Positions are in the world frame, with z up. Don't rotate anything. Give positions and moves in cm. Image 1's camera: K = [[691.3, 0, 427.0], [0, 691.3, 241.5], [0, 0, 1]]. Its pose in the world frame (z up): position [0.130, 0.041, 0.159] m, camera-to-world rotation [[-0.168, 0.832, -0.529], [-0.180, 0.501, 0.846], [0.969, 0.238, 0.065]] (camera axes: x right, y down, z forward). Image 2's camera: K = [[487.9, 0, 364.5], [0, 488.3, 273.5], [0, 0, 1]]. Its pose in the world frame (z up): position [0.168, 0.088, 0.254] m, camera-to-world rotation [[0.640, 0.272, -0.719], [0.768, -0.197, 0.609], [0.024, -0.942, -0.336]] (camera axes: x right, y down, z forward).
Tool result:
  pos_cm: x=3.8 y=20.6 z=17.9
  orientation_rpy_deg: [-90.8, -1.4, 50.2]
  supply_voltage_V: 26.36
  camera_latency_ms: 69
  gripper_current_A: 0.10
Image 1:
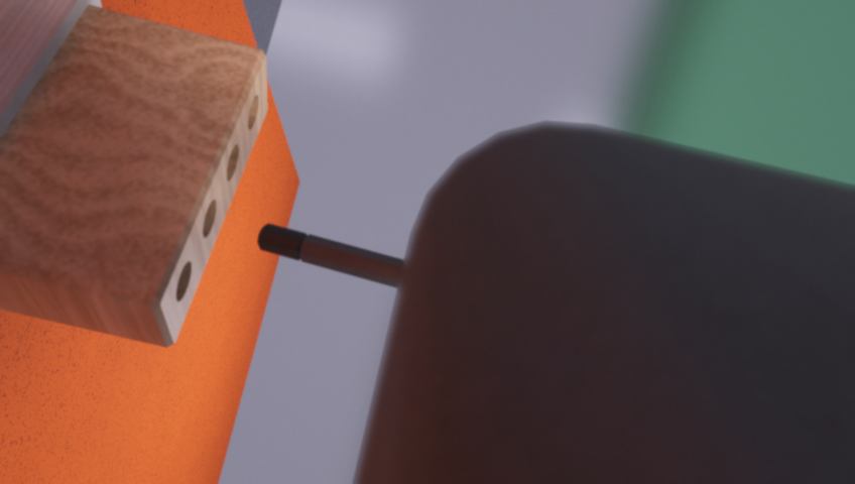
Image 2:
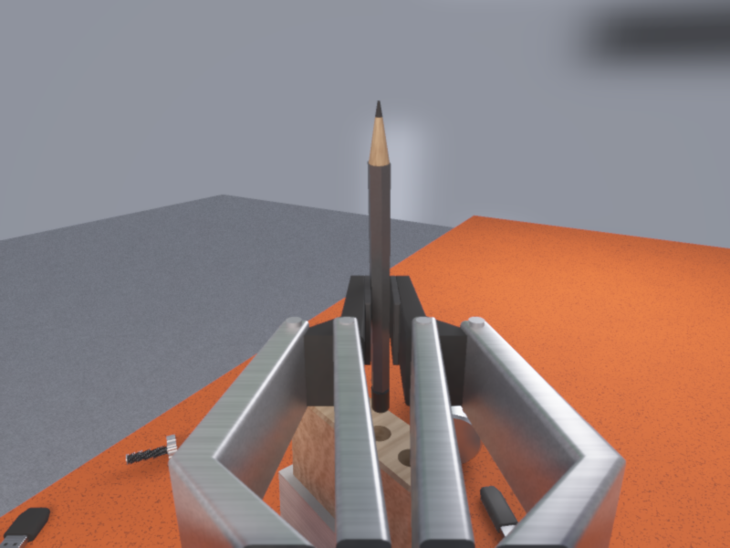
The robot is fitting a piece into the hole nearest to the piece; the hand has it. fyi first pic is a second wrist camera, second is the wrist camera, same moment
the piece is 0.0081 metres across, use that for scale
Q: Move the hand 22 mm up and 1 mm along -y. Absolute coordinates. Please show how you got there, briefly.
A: Now at x=3.8 y=20.6 z=17.9
Move by x=0.0 y=-0.1 z=2.2
x: 3.8 + 0.0 = 3.8
y: 20.6 - 0.1 = 20.5
z: 17.9 + 2.2 = 20.1
Answer: x=3.8 y=20.5 z=20.1

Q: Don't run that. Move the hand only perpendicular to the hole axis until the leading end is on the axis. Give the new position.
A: x=3.5 y=20.8 z=17.9

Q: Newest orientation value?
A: [-90.8, -1.4, 50.2]
